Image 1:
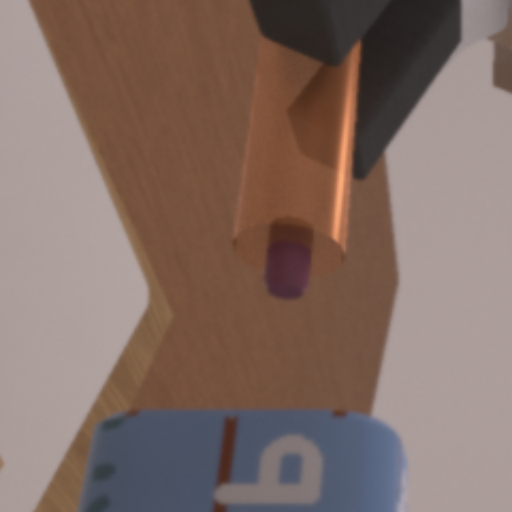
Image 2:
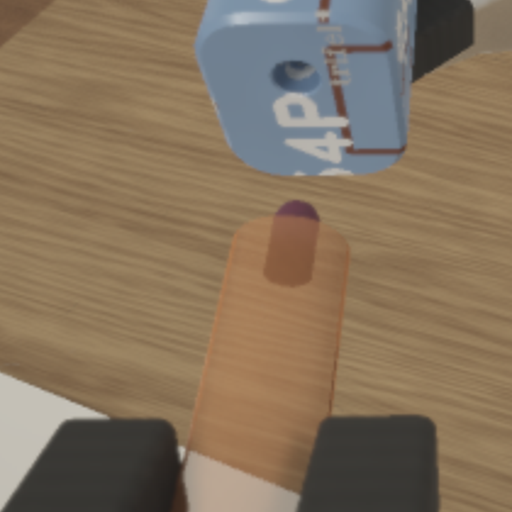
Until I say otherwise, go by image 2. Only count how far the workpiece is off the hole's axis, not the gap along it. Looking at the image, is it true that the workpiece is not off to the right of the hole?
No
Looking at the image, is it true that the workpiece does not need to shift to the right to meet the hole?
Yes
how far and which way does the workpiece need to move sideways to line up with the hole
3 mm left
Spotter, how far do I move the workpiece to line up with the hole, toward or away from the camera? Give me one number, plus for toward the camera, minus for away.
+3 mm
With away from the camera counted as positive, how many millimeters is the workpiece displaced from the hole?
3 mm
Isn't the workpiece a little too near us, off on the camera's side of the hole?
No
